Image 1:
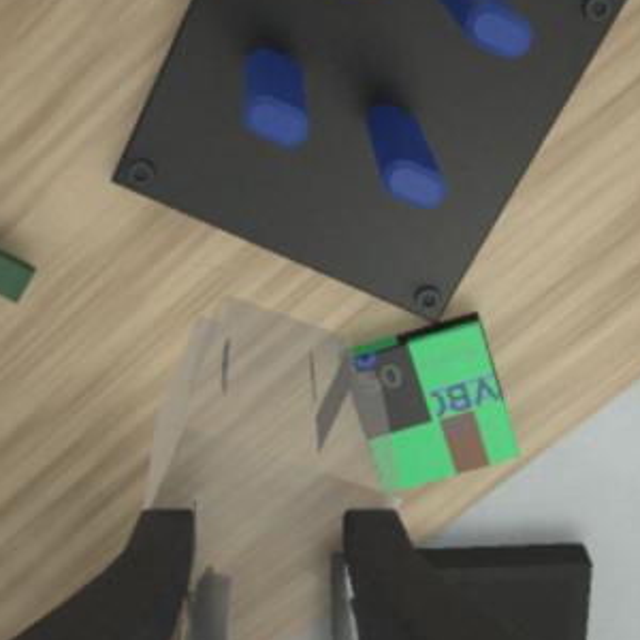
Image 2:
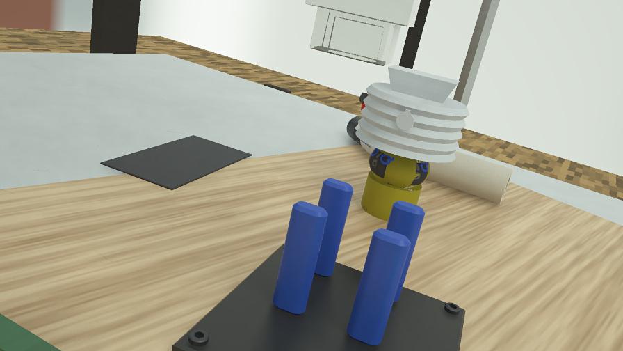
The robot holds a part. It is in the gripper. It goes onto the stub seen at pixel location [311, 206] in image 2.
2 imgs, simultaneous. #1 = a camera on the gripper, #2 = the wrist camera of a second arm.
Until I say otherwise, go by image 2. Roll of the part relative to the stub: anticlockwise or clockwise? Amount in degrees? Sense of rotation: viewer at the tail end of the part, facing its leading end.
Anticlockwise, 4 deg
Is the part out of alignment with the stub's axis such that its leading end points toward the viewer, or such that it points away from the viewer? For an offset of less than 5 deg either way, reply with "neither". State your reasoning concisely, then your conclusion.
If it were straight, the part would be seen about 85° from end-on
It's seen about 85° from end-on
Its tail end leans 85 - 85 = 0°
Answer: neither
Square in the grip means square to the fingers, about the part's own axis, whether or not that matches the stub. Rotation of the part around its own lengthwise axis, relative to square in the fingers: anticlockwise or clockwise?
Clockwise
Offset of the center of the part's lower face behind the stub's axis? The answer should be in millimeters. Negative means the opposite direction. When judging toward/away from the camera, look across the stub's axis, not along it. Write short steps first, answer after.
Image 2: leading end at (351, 55), stub at (311, 206)
Image 1: leading end at (268, 358), stub at (276, 122)
Let g be the gap along the axis, d the offset away from image 2's camera, and s the offset to the right in image 2
s ≈ 1.8 mm
In image 2 it looks 41.3 mm out along the axis: 0.93 g + 0.38 d = 41.3
In image 1 it looks 33.9 mm out along the axis: 0.29 g - 0.94 d + 0.2 s = 33.9
Solving: g = 52.4 mm, d = -19.5 mm
Answer: -19.5
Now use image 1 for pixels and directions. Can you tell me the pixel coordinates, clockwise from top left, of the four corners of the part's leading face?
(222, 291), (352, 337), (312, 421), (185, 378)
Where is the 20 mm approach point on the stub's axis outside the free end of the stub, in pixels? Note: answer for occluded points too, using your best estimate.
(277, 157)
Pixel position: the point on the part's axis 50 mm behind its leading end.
(270, 587)
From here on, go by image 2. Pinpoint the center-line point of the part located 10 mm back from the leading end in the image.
(360, 17)
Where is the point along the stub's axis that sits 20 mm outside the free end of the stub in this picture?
(323, 150)
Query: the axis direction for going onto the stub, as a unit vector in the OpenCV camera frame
[-0.20, 0.92, 0.32]
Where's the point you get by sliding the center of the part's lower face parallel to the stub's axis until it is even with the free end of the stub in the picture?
(311, 232)
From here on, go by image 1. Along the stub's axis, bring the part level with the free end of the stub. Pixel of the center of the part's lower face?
(267, 224)
